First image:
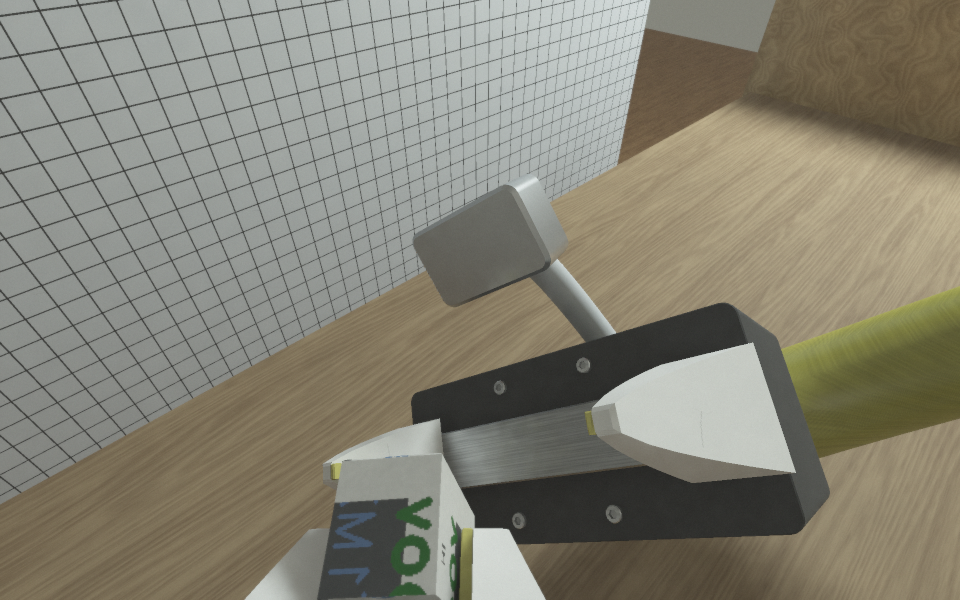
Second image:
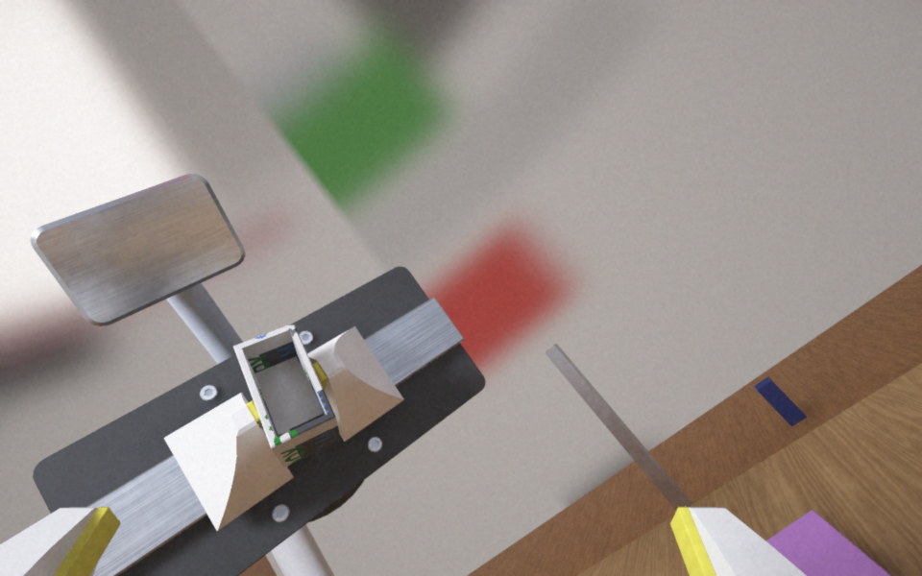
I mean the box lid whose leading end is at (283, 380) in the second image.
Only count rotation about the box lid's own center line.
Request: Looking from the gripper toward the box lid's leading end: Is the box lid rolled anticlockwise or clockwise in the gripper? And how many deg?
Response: 9.1° anticlockwise
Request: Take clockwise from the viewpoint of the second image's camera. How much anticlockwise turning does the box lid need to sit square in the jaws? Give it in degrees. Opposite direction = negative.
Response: 9.1
